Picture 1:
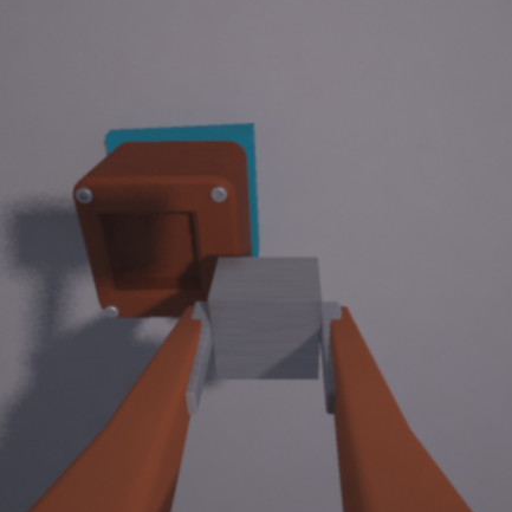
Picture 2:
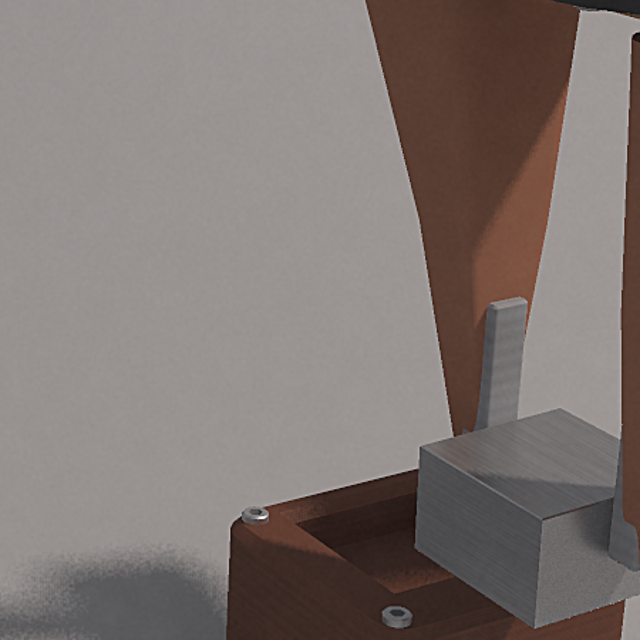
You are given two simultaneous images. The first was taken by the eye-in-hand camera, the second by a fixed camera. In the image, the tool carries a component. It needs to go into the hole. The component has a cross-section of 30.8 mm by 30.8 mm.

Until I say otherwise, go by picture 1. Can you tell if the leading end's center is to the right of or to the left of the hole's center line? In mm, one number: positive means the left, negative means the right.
-42.0
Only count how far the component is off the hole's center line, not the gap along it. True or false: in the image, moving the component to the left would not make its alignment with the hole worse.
True
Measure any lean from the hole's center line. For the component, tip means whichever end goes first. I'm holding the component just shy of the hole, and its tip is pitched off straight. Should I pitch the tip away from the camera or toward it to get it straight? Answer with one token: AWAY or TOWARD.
AWAY
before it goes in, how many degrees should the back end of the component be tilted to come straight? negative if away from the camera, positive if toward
+1.6°
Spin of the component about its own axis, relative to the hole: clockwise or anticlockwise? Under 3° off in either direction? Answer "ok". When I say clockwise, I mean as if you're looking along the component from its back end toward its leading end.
ok
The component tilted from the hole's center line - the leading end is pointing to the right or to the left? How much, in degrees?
Left, 0.6°
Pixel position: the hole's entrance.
(150,256)
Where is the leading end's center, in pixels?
(269,295)
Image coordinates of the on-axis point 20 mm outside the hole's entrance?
(131,292)
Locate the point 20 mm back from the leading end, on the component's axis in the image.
(266,342)
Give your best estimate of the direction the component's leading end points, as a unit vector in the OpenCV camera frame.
[0.00, -0.45, 0.89]
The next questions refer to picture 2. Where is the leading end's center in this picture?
(543,566)
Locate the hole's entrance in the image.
(411,531)
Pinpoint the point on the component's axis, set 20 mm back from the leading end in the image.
(552,460)
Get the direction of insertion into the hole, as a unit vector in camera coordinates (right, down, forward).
[0.01, 0.94, 0.34]
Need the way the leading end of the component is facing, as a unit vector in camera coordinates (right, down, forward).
[0.03, 0.94, 0.35]
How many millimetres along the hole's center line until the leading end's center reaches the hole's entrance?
14.3 mm
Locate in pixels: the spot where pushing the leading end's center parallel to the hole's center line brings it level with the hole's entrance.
(536,639)
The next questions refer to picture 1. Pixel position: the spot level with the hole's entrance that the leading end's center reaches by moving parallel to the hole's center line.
(270,270)
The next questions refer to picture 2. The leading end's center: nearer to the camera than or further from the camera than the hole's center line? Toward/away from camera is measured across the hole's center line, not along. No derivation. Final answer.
Nearer
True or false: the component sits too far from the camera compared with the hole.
False
